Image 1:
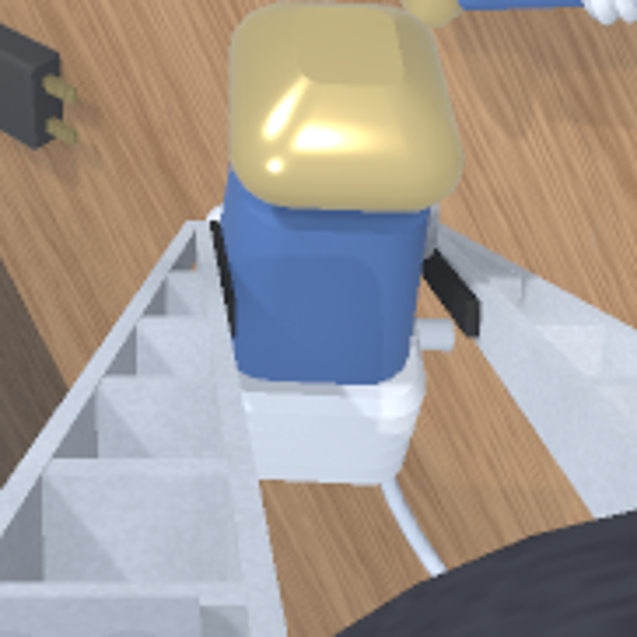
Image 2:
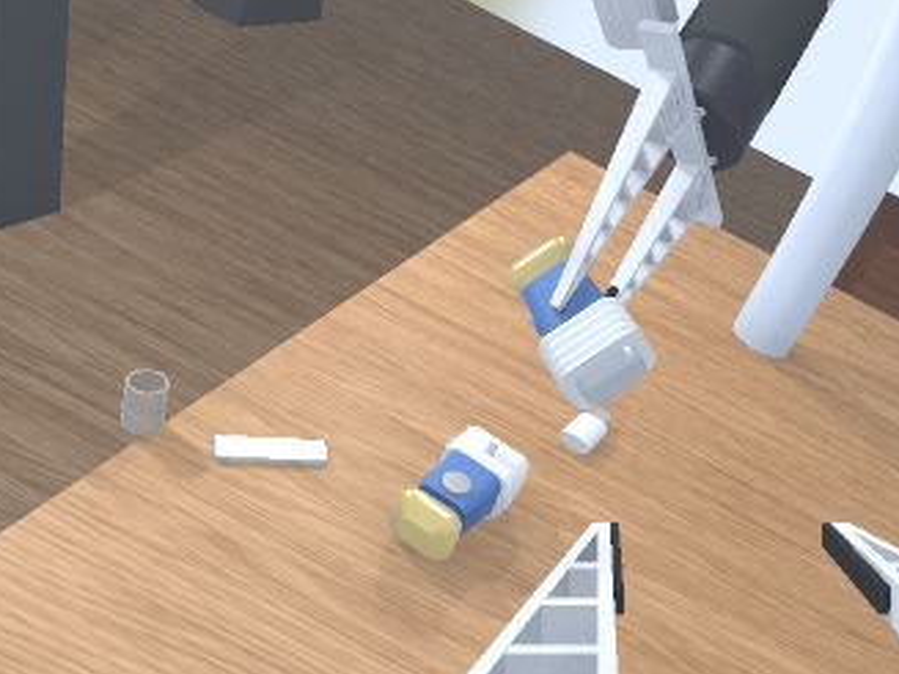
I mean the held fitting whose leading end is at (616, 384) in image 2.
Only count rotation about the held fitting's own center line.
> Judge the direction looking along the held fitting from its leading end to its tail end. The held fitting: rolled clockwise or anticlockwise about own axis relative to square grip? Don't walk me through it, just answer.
anticlockwise
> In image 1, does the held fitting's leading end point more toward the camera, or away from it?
away
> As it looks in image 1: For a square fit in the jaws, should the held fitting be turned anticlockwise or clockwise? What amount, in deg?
anticlockwise, 3.1°
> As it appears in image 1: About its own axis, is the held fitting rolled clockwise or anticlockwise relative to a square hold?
clockwise
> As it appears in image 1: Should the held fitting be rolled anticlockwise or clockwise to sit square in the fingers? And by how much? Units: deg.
anticlockwise, 3.1°
